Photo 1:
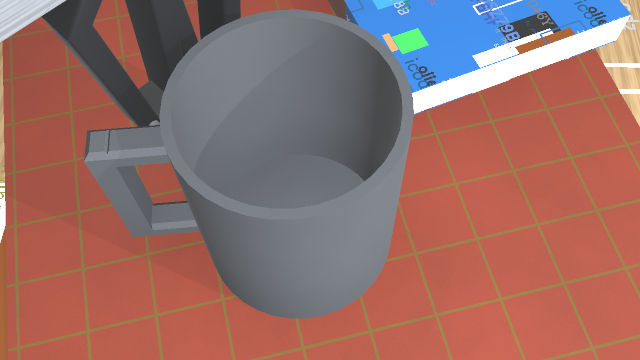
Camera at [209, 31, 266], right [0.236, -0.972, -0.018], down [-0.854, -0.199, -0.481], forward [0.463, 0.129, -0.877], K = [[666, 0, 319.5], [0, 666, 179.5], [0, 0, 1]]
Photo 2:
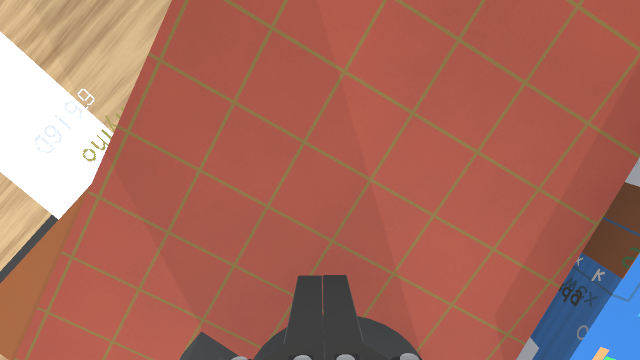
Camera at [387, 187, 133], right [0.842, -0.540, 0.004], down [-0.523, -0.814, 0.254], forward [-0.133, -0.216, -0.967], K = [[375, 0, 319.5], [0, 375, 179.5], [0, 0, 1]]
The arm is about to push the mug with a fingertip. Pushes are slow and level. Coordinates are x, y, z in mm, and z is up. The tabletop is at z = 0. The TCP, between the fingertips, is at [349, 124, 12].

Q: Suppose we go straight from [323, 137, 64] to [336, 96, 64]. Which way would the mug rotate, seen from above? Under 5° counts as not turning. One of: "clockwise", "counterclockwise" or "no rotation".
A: clockwise
